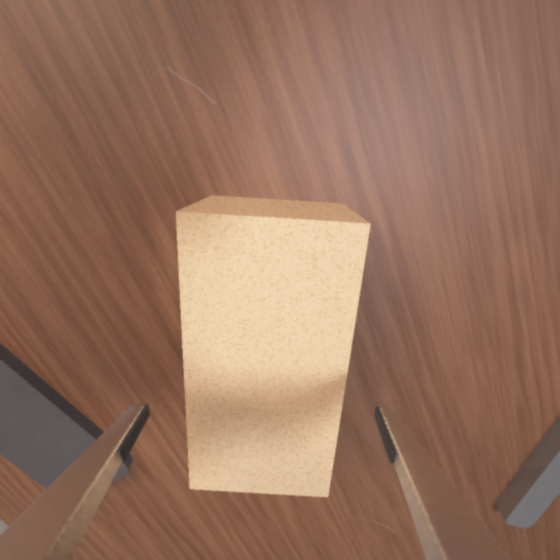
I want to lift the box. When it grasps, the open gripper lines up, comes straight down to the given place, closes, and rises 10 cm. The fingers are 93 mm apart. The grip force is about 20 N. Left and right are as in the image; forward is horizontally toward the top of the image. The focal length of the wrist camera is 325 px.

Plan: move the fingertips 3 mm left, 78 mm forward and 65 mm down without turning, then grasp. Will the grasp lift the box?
No

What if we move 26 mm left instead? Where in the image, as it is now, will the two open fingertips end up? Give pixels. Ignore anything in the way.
(86, 408) and (310, 410)

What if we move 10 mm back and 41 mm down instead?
(181, 370) and (353, 371)

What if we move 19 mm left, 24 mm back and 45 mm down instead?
(153, 385) and (316, 387)
